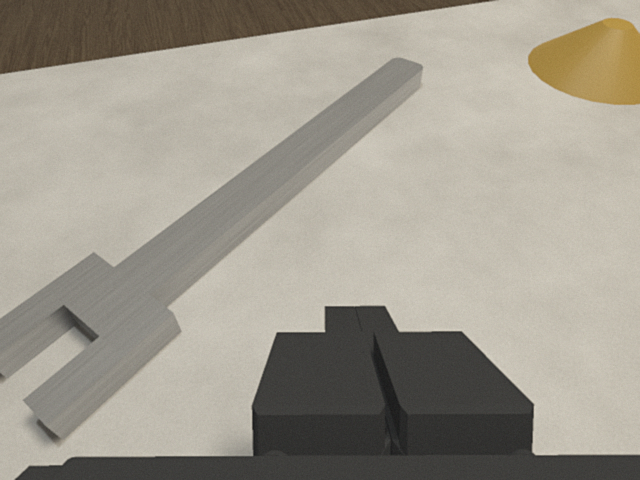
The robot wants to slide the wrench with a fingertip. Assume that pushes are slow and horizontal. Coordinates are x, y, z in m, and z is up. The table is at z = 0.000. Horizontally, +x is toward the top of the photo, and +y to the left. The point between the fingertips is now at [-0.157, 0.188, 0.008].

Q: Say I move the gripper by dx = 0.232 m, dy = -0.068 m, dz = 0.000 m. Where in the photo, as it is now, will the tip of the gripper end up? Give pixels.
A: [438, 30]

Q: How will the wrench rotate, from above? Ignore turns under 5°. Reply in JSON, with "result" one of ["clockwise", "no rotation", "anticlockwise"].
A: {"result": "no rotation"}
